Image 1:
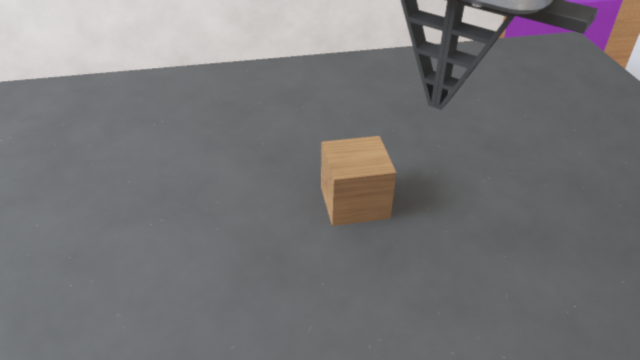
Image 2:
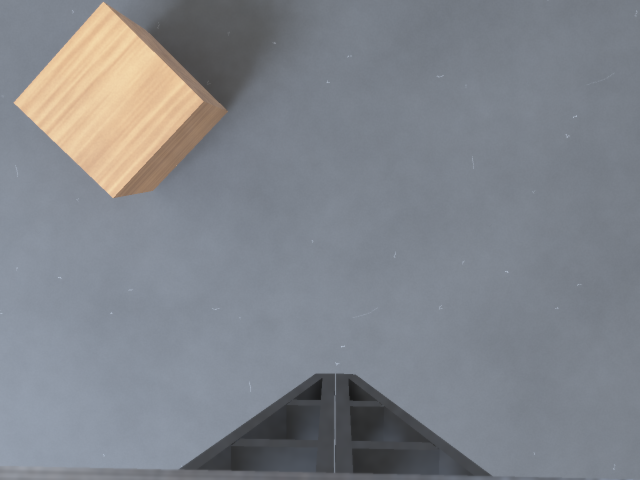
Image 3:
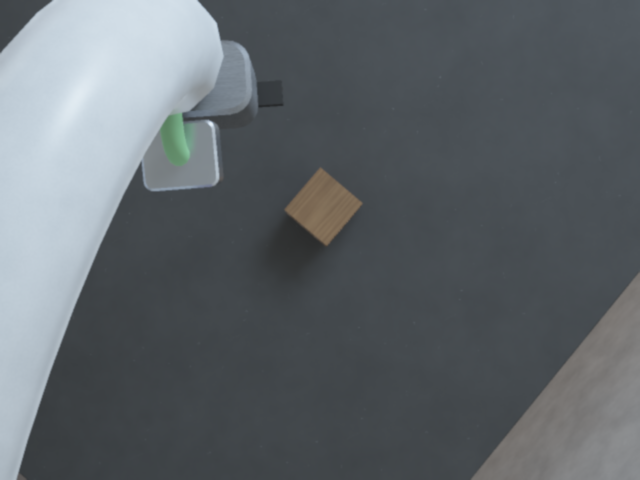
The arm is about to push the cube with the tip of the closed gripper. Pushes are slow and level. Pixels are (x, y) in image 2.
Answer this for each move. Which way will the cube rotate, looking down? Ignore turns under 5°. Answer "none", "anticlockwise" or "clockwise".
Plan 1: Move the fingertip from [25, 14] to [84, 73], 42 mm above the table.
none
